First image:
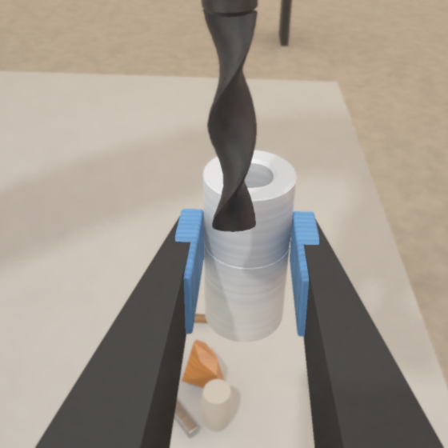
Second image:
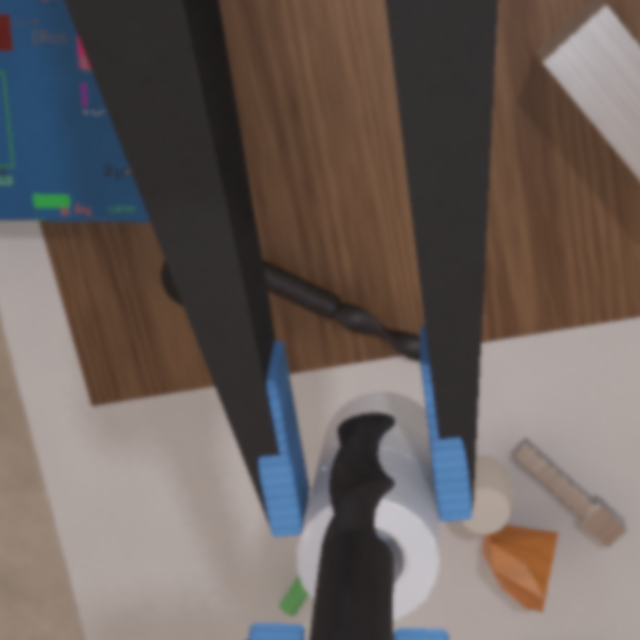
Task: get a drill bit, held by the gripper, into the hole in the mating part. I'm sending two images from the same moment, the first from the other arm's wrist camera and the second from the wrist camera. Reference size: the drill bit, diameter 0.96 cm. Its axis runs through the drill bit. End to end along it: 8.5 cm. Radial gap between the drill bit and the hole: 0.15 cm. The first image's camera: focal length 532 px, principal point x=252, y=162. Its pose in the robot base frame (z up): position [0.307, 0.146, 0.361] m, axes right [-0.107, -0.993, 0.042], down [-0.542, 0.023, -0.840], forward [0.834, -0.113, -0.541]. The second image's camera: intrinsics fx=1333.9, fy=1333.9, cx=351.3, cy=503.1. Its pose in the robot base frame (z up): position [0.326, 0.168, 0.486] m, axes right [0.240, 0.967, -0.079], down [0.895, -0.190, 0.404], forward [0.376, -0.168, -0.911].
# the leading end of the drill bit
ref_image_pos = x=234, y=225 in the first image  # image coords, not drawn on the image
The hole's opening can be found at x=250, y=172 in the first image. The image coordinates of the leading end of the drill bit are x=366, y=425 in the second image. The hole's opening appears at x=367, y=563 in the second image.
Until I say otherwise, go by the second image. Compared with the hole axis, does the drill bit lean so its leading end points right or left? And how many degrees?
left, 2°
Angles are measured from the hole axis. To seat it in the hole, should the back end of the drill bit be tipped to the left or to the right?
left
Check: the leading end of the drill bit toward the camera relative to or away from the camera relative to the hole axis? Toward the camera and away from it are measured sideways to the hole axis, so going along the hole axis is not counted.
toward
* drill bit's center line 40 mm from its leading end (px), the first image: x=230, y=47
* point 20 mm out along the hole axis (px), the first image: x=253, y=103
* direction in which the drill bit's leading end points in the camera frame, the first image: [0.00, 0.85, 0.52]
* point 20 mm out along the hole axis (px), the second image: x=359, y=622
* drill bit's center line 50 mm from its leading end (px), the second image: x=355, y=572
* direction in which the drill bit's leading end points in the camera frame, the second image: [0.04, -0.42, 0.91]
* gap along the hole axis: 3 mm
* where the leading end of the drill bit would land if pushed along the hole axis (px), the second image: x=367, y=418
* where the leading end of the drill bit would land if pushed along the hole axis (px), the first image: x=233, y=236
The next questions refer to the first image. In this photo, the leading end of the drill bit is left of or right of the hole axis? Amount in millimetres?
left, 3 mm
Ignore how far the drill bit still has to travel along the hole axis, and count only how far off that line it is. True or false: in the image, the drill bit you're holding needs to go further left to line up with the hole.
False
